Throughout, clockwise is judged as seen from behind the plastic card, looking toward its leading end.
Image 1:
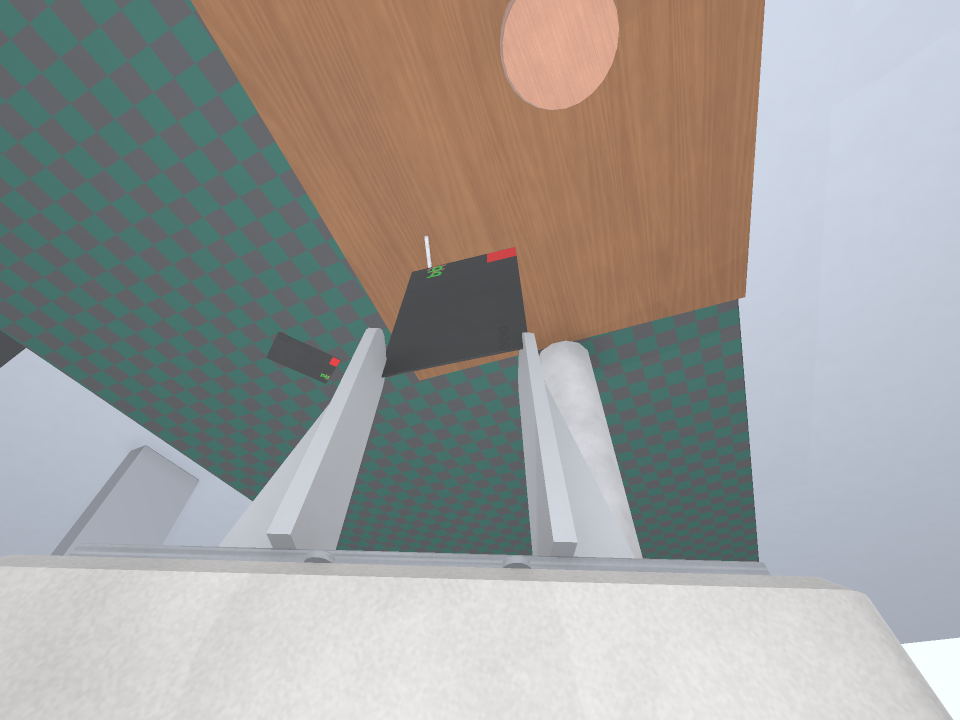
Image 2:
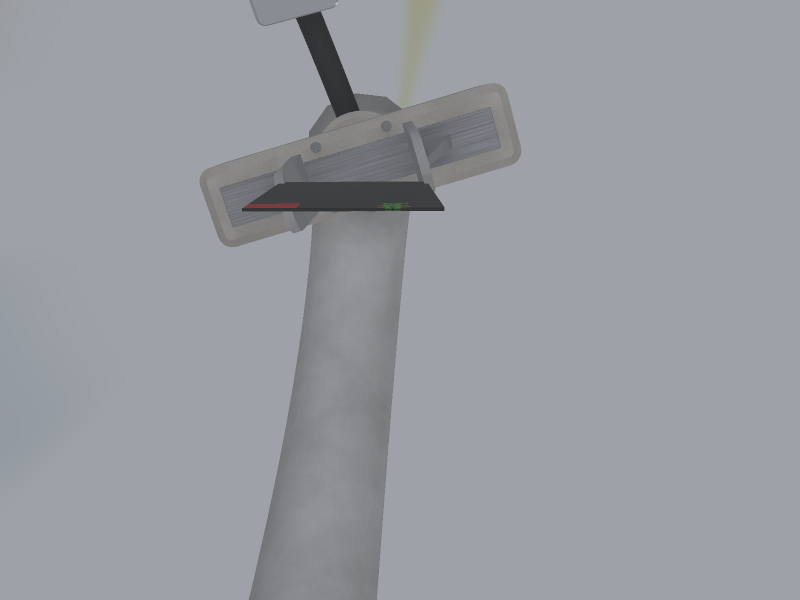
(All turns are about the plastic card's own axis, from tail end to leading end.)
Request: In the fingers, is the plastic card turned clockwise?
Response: no

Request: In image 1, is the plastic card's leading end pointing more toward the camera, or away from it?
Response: away
